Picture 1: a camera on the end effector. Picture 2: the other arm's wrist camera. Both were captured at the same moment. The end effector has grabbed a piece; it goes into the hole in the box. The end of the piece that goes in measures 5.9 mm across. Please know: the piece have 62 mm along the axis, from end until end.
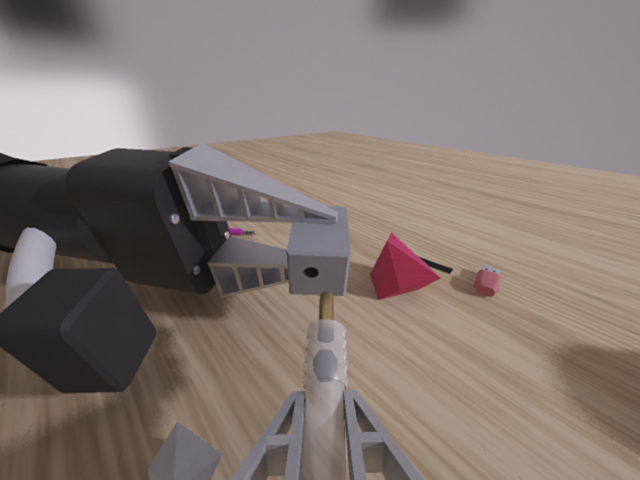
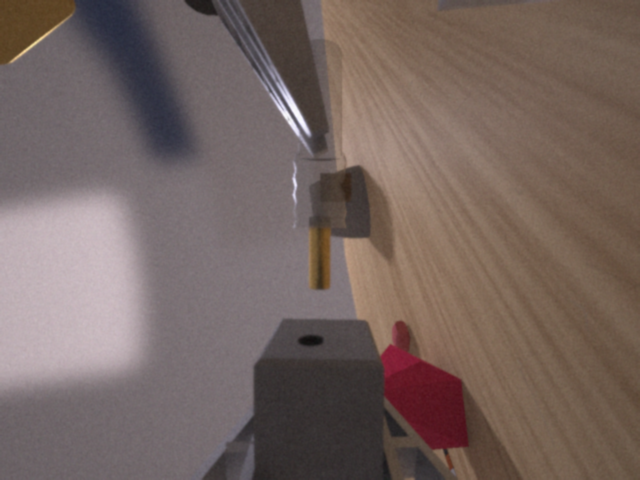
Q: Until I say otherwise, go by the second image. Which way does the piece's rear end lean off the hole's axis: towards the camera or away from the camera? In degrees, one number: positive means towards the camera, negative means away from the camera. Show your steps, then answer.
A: Tip at (319, 287)
50 mm back along its center line: (320, 100)
If it were straight, that would be at (320, 100)
The difference has a component of 0.0 px away from the camera
At about 1.8 px/mm, that's 0.0 / 1.8 = 0.0 mm
Its rear end leans asin(0.0 / 50) = 0° that way
=> 0
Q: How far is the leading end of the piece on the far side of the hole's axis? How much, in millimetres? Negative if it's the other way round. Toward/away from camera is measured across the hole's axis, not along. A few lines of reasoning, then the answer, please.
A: The second image: tip at (319, 287), hole at (311, 340)
The first image: tip at (326, 296), hole at (311, 272)
Let g be the gap along the axis, d the offset away from the second image's camera, and s the offset to the right in the second image
s ≈ 2.2 mm
In the second image it looks 13.4 mm out along the axis: 0.92 g + 0.39 d - 0.01 s = 13.4
In the first image it looks 7.1 mm across the axis (right is positive): 0.99 d + 0.13 s = 7.1
Solving: g = 11.7 mm, d = 6.9 mm
=> 6.9
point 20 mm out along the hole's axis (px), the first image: (308, 309)
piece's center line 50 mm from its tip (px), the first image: (323, 443)
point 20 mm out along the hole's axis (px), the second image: (311, 260)
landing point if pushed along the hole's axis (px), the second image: (319, 329)
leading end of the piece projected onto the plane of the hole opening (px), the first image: (326, 275)
